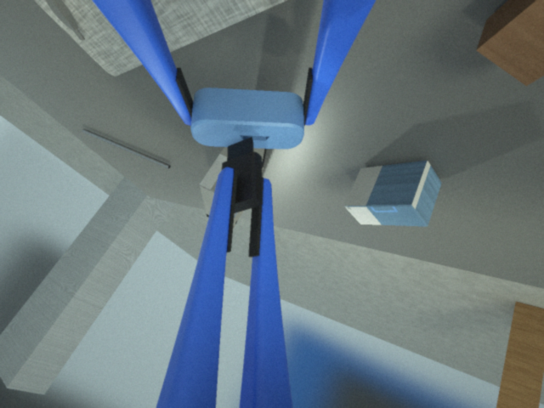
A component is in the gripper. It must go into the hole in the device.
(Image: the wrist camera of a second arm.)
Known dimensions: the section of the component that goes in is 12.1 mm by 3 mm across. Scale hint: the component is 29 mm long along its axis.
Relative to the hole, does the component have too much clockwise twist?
No.

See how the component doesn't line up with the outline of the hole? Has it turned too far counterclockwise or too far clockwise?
counterclockwise

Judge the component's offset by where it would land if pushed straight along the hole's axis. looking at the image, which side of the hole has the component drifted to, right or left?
left

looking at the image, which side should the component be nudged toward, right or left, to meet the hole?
right

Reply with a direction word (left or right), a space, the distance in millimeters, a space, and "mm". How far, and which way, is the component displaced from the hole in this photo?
left 5.2 mm

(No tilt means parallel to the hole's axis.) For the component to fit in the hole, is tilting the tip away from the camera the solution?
No
